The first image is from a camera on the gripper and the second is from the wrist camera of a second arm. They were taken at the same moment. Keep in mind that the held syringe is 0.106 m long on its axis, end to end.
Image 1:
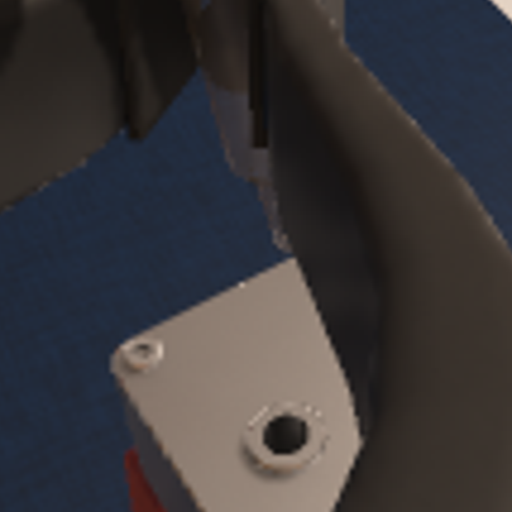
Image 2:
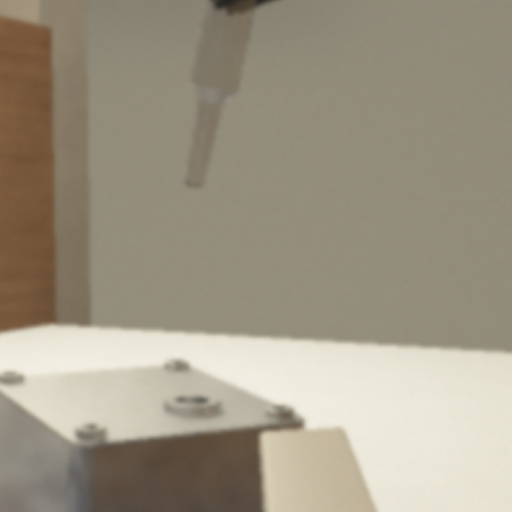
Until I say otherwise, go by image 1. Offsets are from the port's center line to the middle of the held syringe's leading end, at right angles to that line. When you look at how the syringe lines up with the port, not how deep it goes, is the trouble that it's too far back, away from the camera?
Yes
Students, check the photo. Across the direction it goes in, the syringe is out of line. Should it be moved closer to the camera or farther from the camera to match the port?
Closer
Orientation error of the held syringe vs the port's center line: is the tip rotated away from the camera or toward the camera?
Away
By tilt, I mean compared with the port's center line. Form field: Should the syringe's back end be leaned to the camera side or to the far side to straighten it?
The back end should be leaned 9° to the far side.
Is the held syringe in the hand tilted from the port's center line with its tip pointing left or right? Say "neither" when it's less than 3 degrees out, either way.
Right
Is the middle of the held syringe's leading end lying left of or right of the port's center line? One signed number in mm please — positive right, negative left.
4.1
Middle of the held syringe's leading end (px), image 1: [290, 237]
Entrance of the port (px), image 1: [286, 434]
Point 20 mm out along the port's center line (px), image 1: [276, 362]
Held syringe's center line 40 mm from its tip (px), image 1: [245, 51]
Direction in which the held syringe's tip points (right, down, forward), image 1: [0.00, 0.58, 0.82]
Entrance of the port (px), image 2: [192, 400]
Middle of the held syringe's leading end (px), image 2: [193, 185]
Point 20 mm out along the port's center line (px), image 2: [195, 310]
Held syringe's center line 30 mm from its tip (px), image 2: [221, 45]
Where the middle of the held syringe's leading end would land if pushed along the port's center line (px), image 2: [186, 395]
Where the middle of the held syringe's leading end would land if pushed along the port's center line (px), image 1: [310, 425]
